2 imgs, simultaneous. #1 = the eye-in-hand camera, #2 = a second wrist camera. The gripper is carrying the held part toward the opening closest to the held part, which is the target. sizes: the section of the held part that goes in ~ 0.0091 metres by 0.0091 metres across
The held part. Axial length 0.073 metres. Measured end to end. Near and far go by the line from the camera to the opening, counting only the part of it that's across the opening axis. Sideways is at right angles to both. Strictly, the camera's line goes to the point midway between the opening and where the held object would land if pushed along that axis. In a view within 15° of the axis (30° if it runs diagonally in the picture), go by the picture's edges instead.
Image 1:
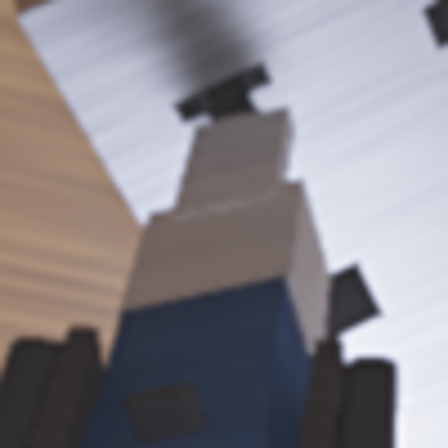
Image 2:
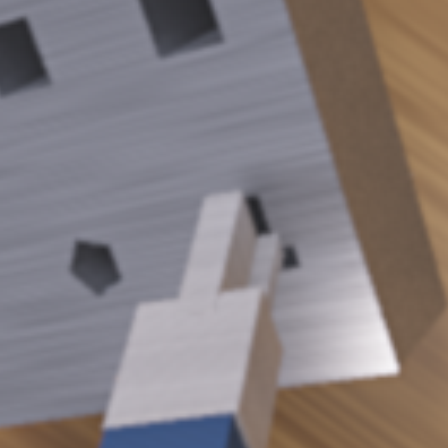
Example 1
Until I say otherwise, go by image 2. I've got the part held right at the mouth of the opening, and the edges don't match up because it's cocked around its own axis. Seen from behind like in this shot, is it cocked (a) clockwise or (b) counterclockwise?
a

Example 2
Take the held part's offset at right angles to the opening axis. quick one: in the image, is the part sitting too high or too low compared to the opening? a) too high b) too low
a

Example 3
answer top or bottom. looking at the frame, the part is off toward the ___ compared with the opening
top

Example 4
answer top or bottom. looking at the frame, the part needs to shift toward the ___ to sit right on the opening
bottom

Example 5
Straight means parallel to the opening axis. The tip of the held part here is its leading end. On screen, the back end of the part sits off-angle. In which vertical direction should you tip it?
Up

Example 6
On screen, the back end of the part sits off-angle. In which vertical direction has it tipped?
Down

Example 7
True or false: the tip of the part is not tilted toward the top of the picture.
False

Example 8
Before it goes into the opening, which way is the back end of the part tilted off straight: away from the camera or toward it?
The back end is tilted 2° toward the camera.
